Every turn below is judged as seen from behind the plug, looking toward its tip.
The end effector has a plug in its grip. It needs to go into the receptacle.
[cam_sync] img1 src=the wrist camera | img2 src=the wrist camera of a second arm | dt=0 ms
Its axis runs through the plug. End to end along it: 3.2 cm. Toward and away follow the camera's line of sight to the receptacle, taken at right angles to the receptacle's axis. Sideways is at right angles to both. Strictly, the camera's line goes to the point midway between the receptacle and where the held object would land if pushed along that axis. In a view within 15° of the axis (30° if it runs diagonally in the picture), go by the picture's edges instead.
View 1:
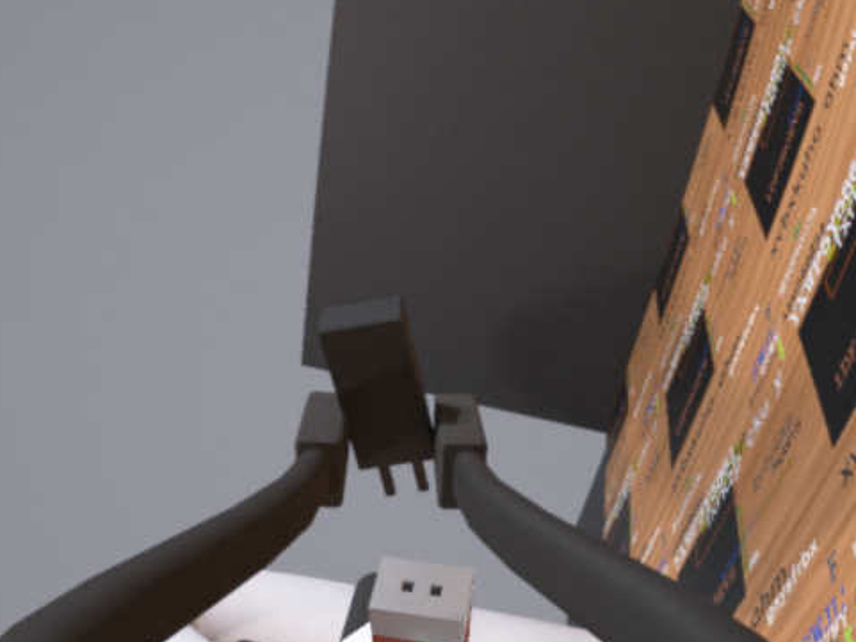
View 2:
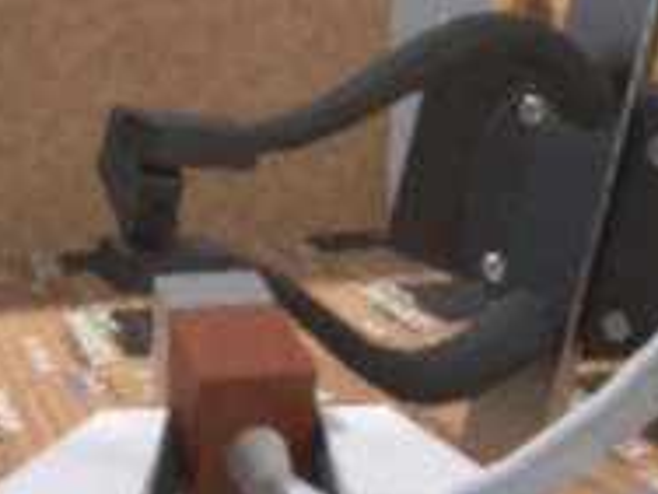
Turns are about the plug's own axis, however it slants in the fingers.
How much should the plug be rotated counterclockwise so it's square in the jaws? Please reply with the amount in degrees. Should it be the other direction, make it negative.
1

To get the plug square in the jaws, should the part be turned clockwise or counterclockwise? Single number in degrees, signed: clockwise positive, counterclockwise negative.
-1
